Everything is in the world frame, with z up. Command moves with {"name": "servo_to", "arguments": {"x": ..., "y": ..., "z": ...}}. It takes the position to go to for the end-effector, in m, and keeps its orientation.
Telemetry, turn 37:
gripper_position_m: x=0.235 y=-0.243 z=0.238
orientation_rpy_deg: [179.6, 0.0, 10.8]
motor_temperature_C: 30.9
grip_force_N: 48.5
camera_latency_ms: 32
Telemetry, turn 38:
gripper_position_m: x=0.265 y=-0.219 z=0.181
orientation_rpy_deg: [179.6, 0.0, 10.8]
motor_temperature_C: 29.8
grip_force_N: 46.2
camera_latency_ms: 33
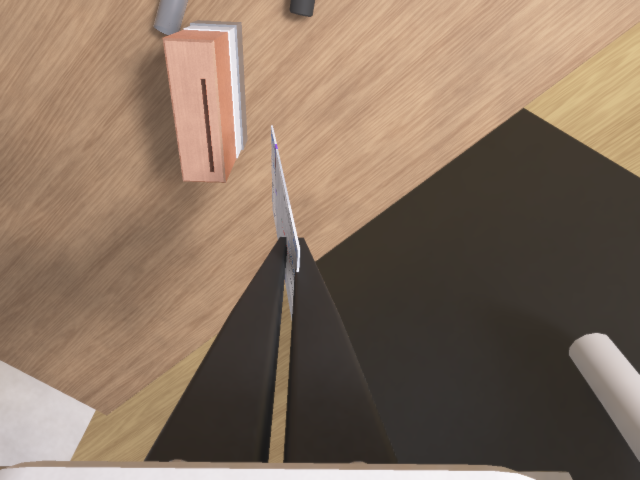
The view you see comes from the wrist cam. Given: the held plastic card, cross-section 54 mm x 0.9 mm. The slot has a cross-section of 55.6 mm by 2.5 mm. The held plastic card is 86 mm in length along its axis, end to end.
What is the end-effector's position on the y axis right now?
-0.219 m
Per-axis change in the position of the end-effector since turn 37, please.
x=0.030 y=0.024 z=-0.057
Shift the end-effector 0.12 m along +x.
{"name": "servo_to", "arguments": {"x": 0.385, "y": -0.219, "z": 0.181}}
